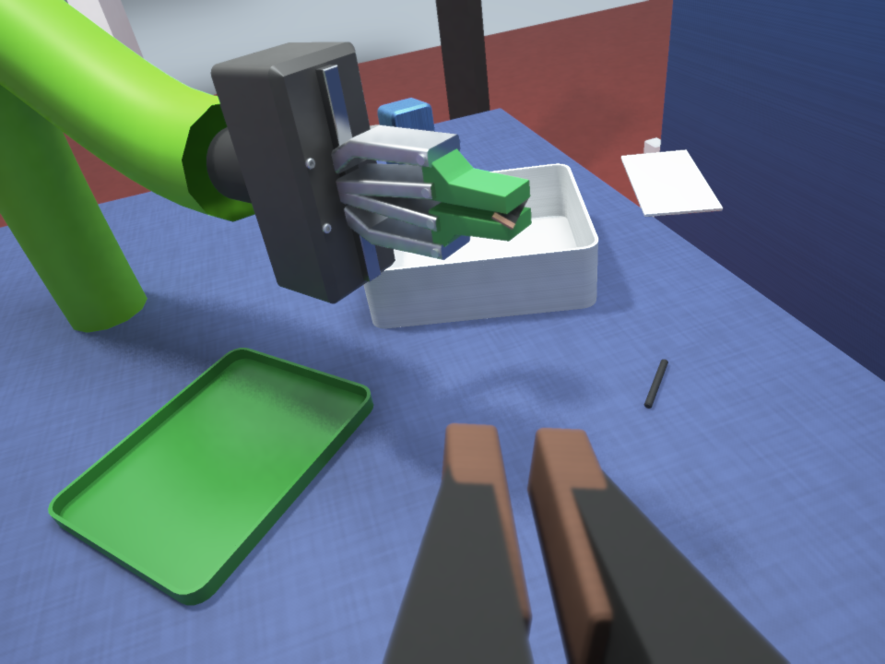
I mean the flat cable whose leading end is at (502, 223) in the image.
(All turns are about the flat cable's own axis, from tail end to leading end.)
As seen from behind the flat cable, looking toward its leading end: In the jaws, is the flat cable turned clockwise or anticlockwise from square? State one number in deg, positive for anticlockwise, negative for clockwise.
31
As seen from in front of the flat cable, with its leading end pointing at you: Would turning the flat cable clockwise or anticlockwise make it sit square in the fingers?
anticlockwise
